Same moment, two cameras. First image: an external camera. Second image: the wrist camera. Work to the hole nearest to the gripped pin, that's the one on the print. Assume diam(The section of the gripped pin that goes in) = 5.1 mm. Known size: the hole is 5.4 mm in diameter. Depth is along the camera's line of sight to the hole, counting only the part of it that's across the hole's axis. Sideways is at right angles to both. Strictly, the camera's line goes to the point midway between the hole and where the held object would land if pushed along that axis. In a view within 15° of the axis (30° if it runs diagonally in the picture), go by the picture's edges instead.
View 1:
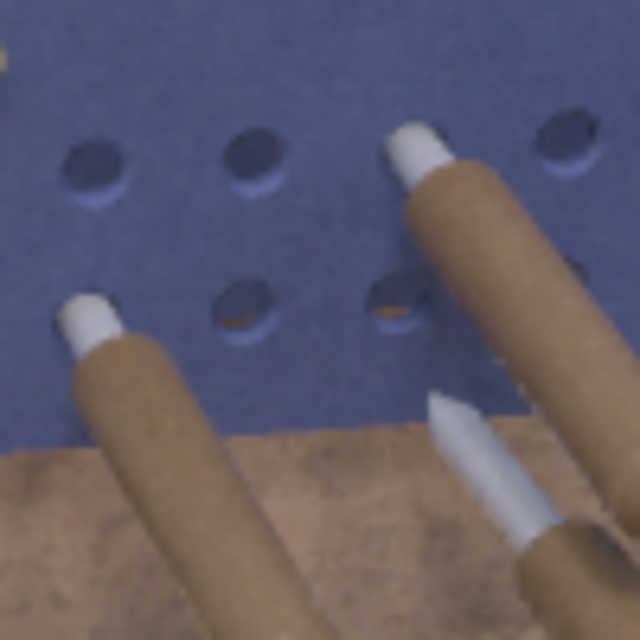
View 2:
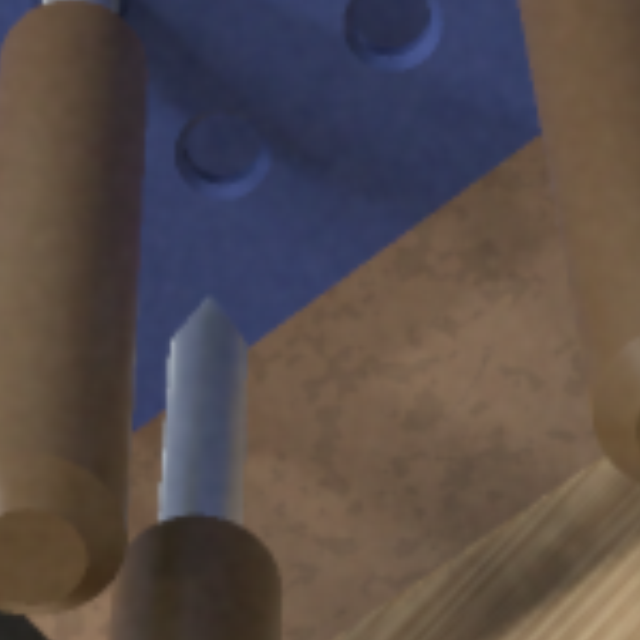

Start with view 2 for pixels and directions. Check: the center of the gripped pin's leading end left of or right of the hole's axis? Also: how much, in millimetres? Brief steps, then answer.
Tip at (210,301), hole at (222,154)
Gap along the axis ≈ 16.8 mm
Pushed straight in, it lands at (211,188)
Its miss has a component of 10.8 px left
Scale that way ≈ 14.01 px/mm
Offset = 10.8 / 14.01 = 0.8 mm
Answer: Left, 0.8 mm
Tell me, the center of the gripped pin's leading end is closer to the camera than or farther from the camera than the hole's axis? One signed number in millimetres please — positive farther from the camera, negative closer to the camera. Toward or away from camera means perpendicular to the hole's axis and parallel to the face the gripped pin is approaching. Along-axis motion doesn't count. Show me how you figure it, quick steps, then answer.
View 2: tip at (210,301), hole at (222,154)
View 1: tip at (431,396), hole at (401,301)
Let g be the gap along the axis, d the offset away from view 2's camera, and s the offset to the right in view 2
s ≈ -0.8 mm
In view 2 it looks 9.6 mm out along the axis: 0.43 g + 0.9 d = 9.6
In view 1 it looks -2.7 mm across the axis (right is positive): -0.97 d + 0.25 s = -2.7
Solving: g = 16.9 mm, d = 2.6 mm
Answer: 2.6
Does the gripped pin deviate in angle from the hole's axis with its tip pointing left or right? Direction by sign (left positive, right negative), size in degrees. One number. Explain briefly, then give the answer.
Tip at (210,301)
30 mm back along its center line: (200,525)
If it were straight, that would be at (208,542)
The difference has a component of 8.5 px left
At about 16.68 px/mm, that's 8.5 / 16.68 = 0.5 mm
Its tail end leans asin(0.5 / 30) = 1° that way, so its tip points right
Answer: -1
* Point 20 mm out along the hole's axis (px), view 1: (467,394)
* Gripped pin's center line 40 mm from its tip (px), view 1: (579,585)
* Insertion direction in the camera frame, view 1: [-0.21, -0.48, 0.85]
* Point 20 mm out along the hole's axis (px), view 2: (222,289)
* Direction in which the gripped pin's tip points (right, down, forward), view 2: [0.00, -0.62, 0.78]
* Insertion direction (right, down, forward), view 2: [-0.02, -0.65, 0.76]
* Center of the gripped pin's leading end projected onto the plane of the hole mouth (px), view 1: (376,317)
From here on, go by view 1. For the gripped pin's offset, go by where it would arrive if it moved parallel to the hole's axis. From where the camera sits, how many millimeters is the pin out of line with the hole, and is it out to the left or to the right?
2.8 mm, to the left
